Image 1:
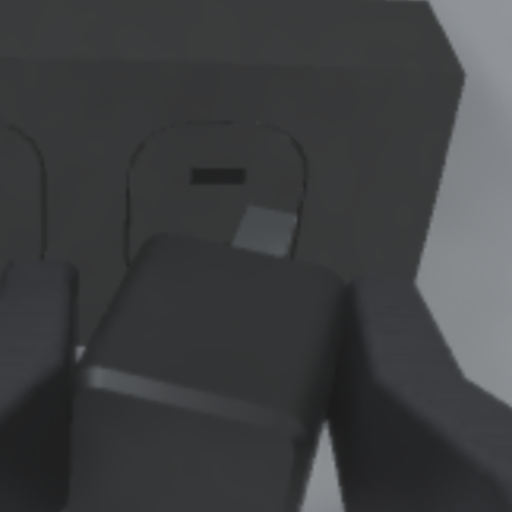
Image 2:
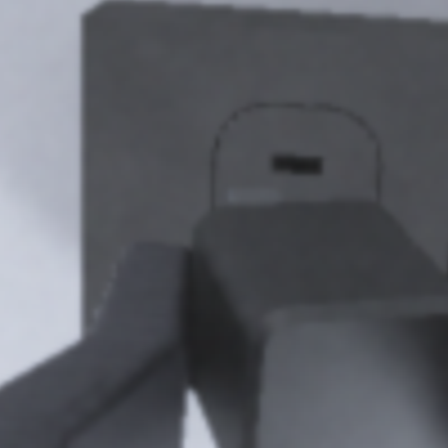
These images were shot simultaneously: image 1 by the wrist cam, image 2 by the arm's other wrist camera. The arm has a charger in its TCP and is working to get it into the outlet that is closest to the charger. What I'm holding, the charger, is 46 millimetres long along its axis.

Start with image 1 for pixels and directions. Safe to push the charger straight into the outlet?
No. Tilt the charger's back end 17.3° right and 9.8° to the far side, pivoting on its tip. Shift the charger 6 mm left. Then guide it straight in.
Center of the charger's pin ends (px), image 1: (266, 255)
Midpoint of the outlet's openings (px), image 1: (214, 214)
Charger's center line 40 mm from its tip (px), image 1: (189, 457)
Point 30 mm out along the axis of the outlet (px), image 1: (236, 369)
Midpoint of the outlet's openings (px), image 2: (293, 207)
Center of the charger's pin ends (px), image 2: (247, 236)
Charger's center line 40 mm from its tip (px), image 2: (343, 389)
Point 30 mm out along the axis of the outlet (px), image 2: (285, 281)
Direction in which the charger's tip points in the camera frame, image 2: [-0.27, -0.47, 0.84]
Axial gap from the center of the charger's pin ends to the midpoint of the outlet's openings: 10 mm
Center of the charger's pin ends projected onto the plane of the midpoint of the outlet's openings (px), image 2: (252, 213)
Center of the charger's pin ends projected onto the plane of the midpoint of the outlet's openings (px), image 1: (257, 207)
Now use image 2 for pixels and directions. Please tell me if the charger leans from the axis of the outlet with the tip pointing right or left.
Left
